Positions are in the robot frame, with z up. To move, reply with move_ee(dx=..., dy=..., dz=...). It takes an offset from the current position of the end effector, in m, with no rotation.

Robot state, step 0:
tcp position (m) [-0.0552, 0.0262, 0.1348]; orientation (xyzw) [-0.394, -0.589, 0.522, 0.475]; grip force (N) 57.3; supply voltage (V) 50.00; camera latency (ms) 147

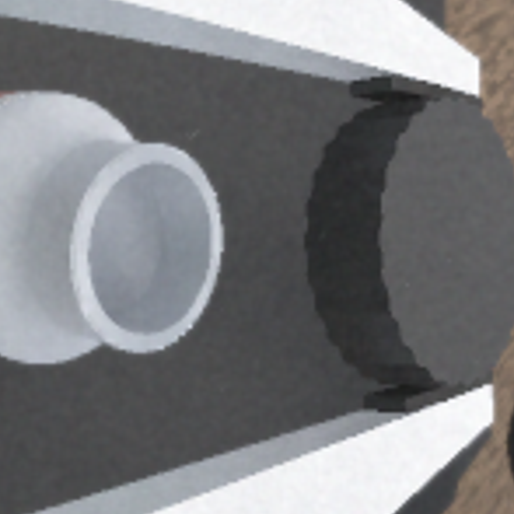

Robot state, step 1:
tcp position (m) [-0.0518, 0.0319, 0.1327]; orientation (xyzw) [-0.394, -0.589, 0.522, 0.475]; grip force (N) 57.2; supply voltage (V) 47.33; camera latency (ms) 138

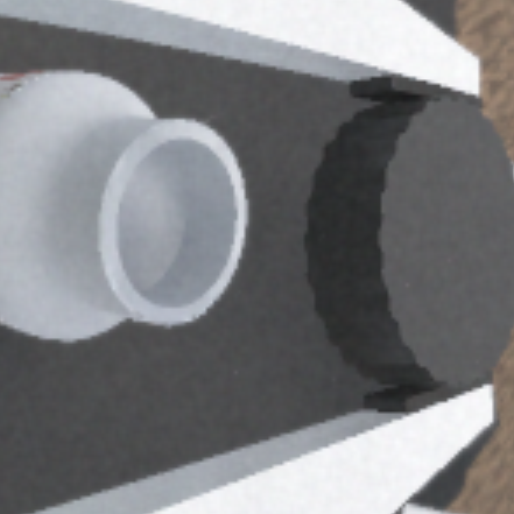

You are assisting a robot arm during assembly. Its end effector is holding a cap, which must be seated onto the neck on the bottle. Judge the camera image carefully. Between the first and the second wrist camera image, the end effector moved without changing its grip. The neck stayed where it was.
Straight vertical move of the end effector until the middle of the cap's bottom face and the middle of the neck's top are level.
move_ee(dx=0.0000, dy=0.0000, dz=-0.0485)
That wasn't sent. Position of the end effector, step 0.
[-0.0552, 0.0262, 0.1348]
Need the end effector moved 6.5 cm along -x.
move_ee(dx=-0.0650, dy=0.0000, dz=0.0000)
